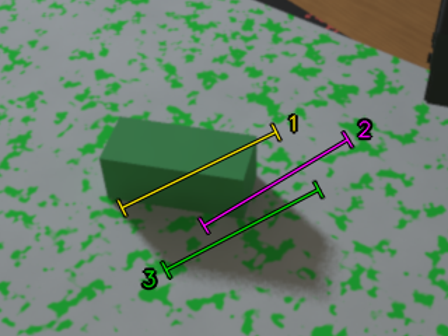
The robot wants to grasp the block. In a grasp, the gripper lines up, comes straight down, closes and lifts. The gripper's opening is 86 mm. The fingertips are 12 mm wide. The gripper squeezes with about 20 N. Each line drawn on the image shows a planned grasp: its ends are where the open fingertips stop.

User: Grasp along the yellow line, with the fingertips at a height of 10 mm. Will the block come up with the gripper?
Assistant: Yes
